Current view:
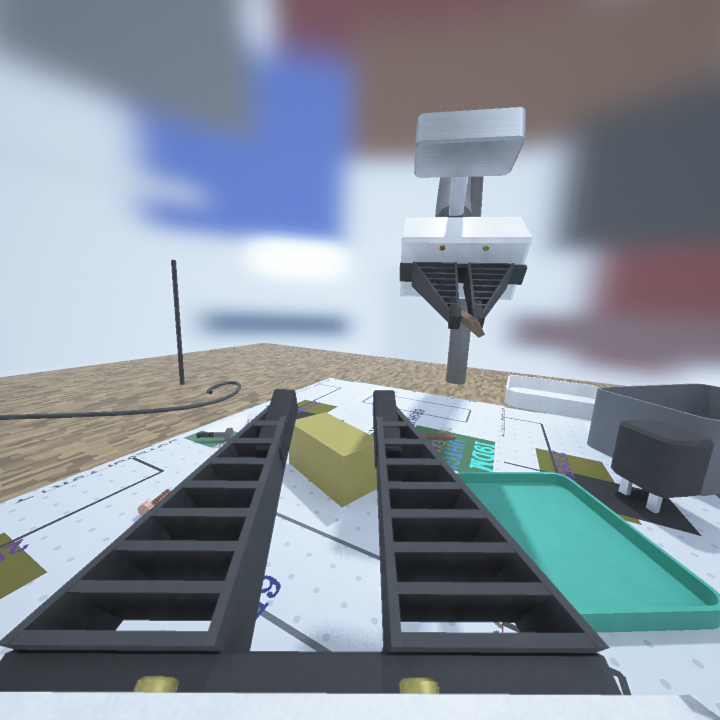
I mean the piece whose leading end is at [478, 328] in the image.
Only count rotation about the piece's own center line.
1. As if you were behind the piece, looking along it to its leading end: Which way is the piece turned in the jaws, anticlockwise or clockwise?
Clockwise
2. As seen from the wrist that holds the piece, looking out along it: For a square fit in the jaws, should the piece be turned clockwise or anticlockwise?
Anticlockwise
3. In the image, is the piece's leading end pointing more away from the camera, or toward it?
Toward
